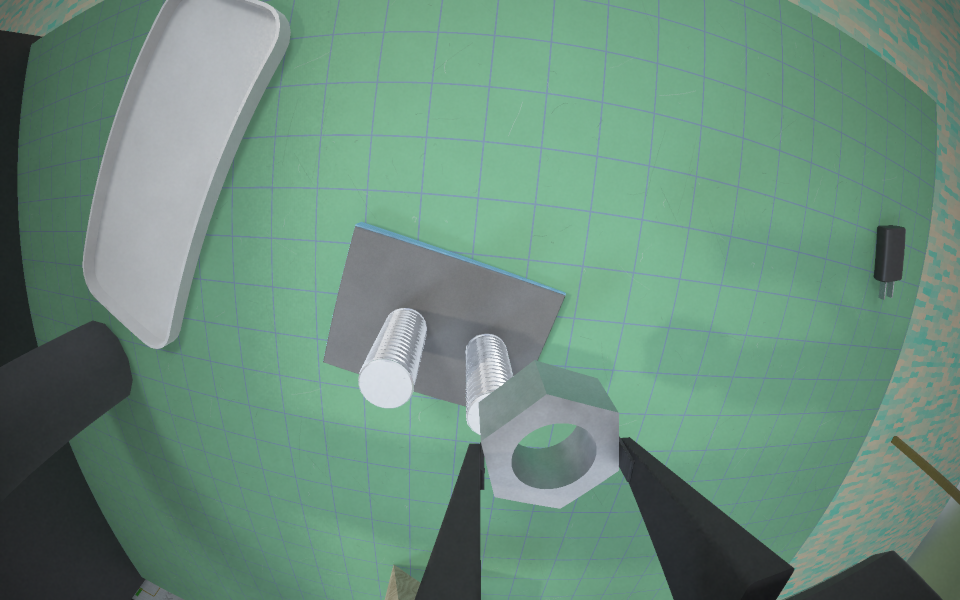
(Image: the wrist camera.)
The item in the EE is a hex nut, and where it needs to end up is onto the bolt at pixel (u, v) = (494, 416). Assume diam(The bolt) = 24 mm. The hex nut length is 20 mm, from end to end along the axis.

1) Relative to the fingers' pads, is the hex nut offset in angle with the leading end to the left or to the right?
Left
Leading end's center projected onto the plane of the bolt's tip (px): (528, 372)
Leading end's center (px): (542, 418)
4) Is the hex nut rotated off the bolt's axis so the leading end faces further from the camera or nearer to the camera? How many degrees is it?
0.0 degrees
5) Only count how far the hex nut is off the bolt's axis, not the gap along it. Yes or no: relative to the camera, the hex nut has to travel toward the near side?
No
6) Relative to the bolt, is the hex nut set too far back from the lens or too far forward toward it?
Too far forward toward the lens, 17.7 mm.
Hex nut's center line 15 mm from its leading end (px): (551, 446)
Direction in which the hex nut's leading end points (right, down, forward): [-0.03, -0.31, 0.95]
